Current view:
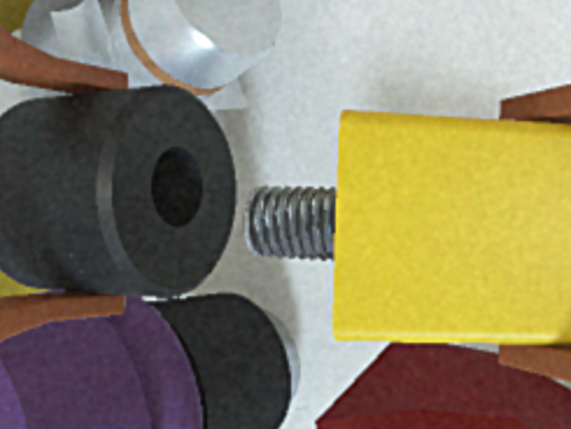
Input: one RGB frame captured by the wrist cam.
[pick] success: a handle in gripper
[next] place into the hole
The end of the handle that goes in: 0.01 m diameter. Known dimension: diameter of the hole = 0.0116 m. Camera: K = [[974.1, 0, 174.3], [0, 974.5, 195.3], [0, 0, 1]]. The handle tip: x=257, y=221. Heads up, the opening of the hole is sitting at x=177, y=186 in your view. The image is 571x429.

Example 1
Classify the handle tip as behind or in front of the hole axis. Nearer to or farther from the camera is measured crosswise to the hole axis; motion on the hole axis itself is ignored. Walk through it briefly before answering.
Leading end at x=257, y=221, hole at x=177, y=186
Gap along the axis ≈ 11.8 mm
Pushed straight in, it lands at x=190, y=220
Its miss has a component of 12.7 px away from the viewer
Scale that way ≈ 4.39 px/mm
Offset = 12.7 / 4.39 = 2.9 mm
So: Behind

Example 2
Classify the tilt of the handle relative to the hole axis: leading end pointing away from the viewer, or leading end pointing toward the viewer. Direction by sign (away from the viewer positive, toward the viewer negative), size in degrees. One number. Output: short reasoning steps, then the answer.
If it were straight, the handle would be seen about 55° from end-on
It's seen about 65° from end-on
Its rear end leans 65 - 55 = 10° away from the viewer, so its leading end points toward the viewer
So: -10

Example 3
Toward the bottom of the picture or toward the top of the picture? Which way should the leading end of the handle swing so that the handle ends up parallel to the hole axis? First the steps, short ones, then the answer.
Leading end at x=257, y=221
30 mm back along its center line: x=481, y=229
If it were straight, that would be at x=467, y=222
The difference has a component of 7.9 px toward the bottom of the picture
At about 8.34 px/mm, that's 7.9 / 8.34 = 0.9 mm
Its rear end leans asin(0.9 / 30) = 2° that way, so its leading end points toward the top of the picture
So: Down
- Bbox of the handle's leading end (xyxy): [242, 186, 272, 255]
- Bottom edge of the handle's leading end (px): x=256, y=255
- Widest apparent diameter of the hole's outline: 81 px
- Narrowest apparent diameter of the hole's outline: 51 px
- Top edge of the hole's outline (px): x=177, y=146
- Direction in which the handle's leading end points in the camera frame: [-0.87, -0.02, 0.50]
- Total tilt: 10 degrees
